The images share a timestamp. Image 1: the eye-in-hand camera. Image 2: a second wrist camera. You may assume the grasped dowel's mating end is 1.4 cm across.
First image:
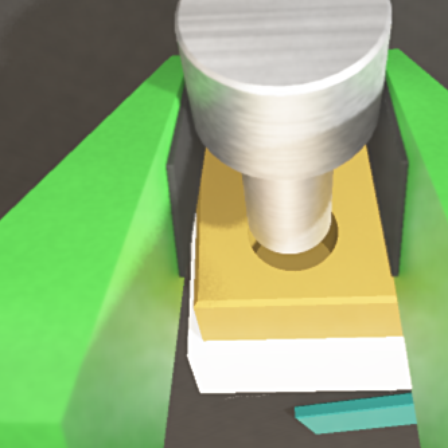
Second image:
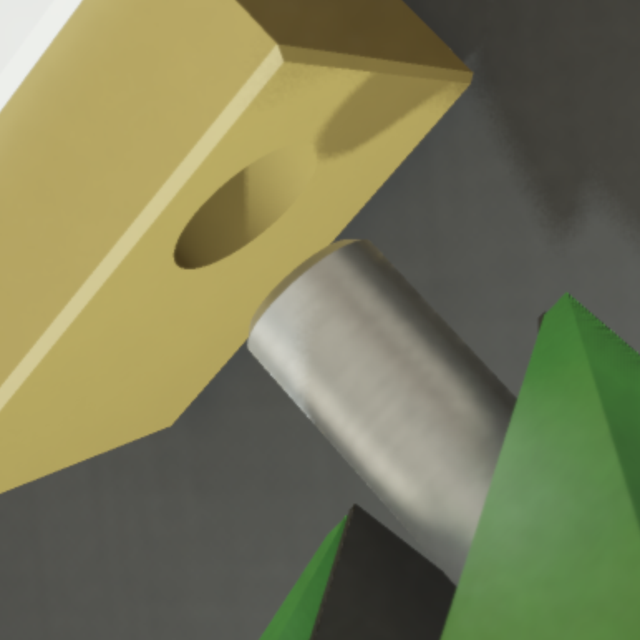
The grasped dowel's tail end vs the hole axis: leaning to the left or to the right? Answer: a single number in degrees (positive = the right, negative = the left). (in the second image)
0
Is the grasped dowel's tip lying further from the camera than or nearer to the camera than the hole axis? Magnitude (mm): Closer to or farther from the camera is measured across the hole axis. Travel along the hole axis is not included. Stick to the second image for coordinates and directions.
Nearer, 3.7 mm
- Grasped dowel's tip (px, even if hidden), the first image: (289, 220)
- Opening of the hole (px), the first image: (292, 230)
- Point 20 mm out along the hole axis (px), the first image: (291, 169)
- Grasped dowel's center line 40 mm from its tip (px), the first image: (283, 59)
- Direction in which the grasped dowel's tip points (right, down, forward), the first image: [0.10, 0.58, 0.81]
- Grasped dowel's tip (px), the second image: (303, 286)
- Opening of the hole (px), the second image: (248, 207)
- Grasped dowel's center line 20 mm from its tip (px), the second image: (456, 456)
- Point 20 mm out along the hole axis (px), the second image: (389, 364)
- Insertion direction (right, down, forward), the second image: [-0.68, -0.70, 0.20]
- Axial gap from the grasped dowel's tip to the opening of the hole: 10.3 mm
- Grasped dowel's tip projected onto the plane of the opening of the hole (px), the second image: (229, 204)
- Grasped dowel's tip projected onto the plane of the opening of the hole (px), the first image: (289, 248)
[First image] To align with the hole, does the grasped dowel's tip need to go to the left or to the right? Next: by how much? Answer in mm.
Right, 0.6 mm
